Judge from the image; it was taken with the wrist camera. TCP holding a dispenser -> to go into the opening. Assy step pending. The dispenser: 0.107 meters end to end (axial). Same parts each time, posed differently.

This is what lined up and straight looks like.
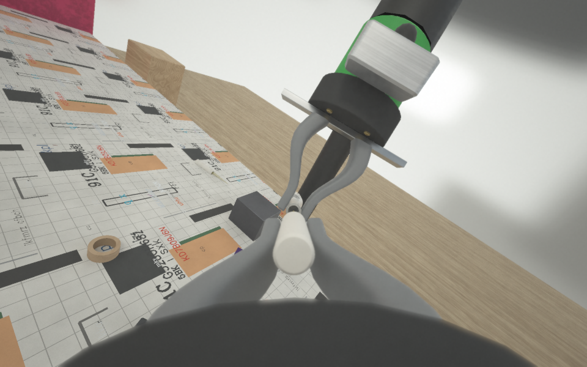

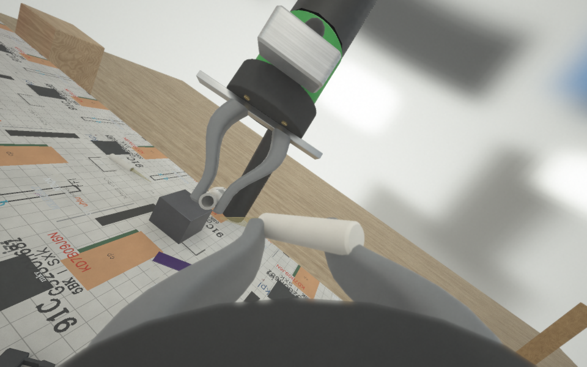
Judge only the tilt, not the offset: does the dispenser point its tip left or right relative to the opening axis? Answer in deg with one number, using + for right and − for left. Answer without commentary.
-30

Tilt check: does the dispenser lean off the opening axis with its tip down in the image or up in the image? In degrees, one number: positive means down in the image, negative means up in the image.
+2

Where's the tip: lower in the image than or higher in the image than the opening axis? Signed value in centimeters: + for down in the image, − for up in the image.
+1.10

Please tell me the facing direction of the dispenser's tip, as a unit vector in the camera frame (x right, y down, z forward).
[-0.69, 0.06, 0.72]

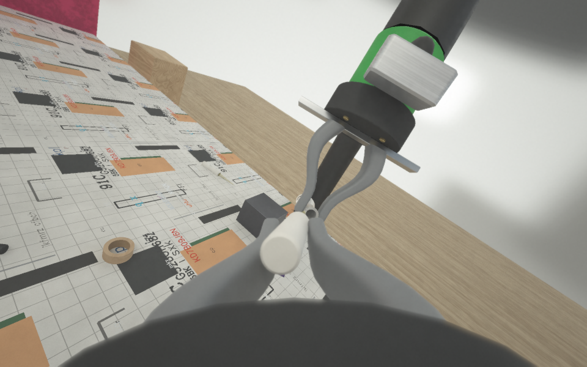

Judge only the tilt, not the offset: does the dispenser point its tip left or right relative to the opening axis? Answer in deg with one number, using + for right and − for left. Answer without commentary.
+7

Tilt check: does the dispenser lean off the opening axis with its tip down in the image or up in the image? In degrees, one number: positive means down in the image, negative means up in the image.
0

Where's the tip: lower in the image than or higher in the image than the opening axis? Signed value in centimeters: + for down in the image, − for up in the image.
-0.39

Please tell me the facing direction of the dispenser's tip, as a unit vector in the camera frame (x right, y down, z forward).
[0.12, 0.04, 0.99]

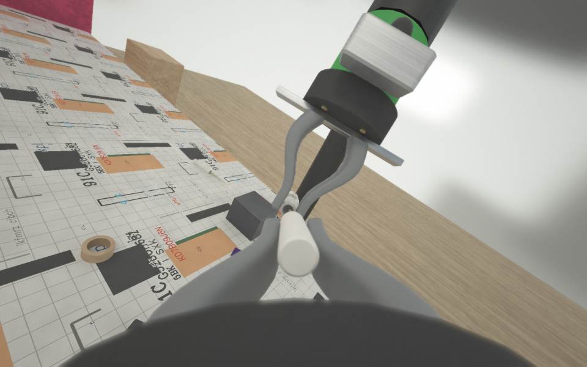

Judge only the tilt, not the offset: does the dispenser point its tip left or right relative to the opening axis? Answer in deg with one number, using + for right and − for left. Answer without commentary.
-2

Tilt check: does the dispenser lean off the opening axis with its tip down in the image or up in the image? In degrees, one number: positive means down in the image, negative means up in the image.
-1

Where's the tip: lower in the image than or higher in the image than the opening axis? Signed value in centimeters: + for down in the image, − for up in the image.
0.00

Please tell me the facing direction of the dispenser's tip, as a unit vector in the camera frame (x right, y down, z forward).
[-0.04, 0.02, 1.00]

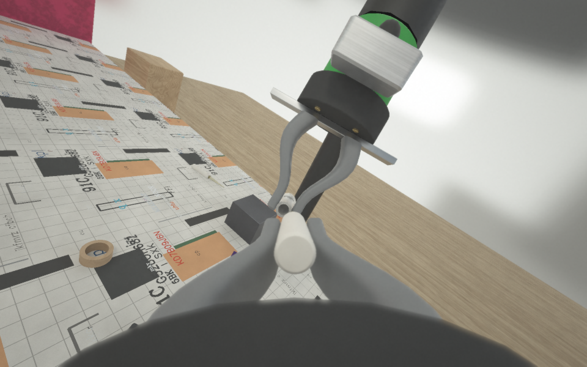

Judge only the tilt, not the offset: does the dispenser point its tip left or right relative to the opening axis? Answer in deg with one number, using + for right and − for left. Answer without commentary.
-1

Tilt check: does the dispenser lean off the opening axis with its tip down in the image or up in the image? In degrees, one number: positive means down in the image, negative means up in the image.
-1

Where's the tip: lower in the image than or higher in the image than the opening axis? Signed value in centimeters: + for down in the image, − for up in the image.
+0.17

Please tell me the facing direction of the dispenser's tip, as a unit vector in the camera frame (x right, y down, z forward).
[-0.01, 0.04, 1.00]

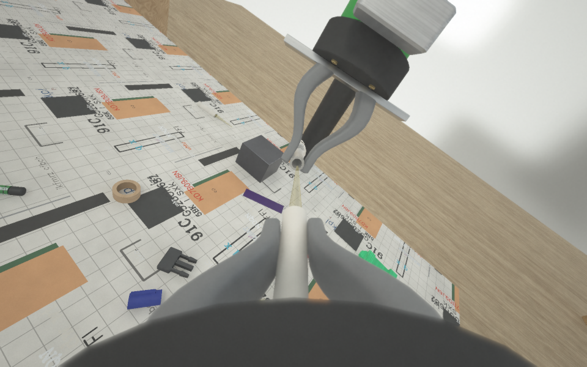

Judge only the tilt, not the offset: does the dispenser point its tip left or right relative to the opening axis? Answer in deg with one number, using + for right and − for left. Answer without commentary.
+1

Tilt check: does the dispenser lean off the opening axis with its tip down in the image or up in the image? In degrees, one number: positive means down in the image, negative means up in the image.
-18

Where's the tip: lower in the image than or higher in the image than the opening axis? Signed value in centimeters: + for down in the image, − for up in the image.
-0.32

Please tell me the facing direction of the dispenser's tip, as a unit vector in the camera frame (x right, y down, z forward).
[0.04, -0.53, 0.85]

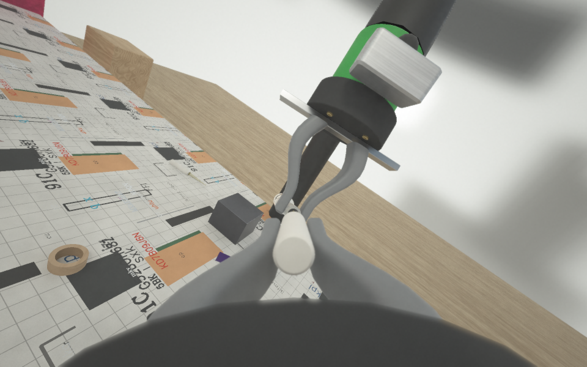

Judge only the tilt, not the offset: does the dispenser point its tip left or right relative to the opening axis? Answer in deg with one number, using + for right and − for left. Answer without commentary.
+7

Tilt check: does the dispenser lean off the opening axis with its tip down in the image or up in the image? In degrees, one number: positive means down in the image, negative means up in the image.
0

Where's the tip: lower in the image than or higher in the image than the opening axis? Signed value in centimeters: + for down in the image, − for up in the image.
-0.22

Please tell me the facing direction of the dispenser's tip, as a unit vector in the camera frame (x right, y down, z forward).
[0.00, 0.04, 1.00]

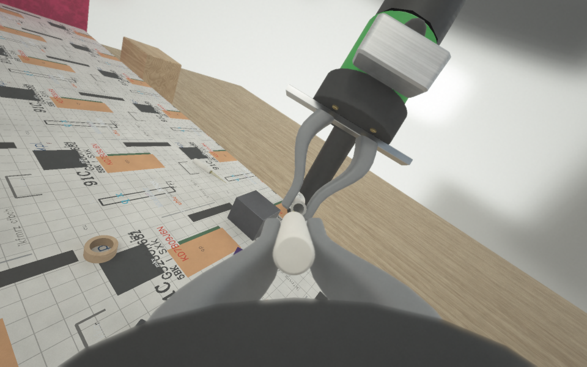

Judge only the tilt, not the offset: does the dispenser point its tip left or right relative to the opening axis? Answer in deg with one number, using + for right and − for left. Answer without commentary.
+1

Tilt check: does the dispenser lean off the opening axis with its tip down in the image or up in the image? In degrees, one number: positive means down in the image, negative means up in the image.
0

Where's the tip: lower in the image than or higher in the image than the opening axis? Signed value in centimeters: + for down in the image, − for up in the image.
+0.19

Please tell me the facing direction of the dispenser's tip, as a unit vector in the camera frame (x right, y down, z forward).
[0.00, 0.04, 1.00]
